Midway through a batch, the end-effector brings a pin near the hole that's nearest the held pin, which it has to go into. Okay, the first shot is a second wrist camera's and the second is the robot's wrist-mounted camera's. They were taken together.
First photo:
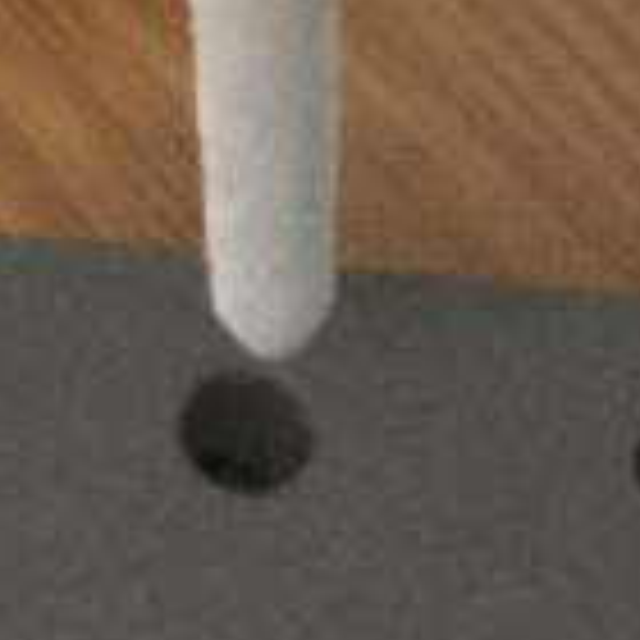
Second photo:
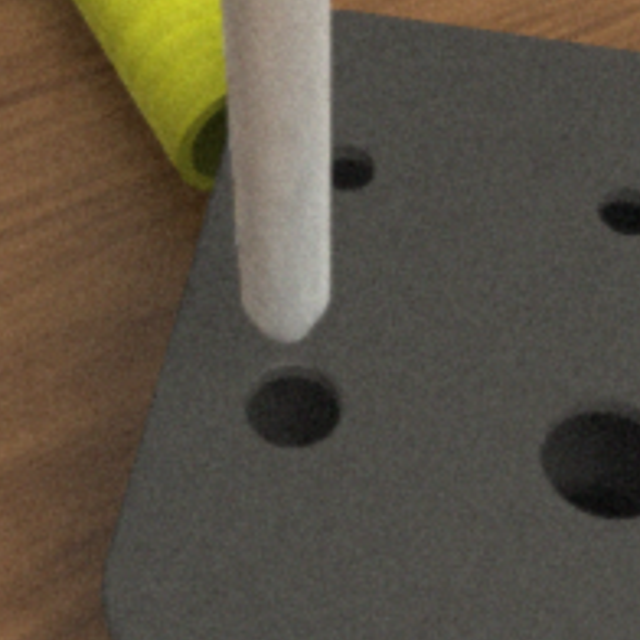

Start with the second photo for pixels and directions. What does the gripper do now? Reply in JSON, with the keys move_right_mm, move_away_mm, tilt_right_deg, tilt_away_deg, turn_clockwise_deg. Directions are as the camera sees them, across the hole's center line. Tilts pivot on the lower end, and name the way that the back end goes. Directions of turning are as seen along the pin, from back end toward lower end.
{"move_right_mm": 0.8, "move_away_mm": 0.0, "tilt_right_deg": 1, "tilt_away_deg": 8, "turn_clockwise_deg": 0}

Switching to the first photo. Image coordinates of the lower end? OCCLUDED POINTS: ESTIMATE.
(274, 323)

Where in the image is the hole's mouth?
(248, 428)

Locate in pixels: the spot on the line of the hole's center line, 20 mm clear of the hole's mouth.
(289, 286)

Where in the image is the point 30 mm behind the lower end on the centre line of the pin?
(265, 65)

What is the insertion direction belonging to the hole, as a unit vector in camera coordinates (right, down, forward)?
[-0.14, 0.62, 0.77]

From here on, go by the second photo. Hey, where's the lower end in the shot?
(285, 317)

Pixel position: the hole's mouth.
(293, 403)

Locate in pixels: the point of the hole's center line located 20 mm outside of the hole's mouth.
(296, 273)

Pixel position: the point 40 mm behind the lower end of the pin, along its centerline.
(277, 58)

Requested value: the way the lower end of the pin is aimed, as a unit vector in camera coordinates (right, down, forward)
[0.01, 0.63, 0.78]

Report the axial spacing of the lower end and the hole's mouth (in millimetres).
13.5 mm

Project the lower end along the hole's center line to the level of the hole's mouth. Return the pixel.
(284, 403)

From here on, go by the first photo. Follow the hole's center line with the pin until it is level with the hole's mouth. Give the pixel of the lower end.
(247, 416)
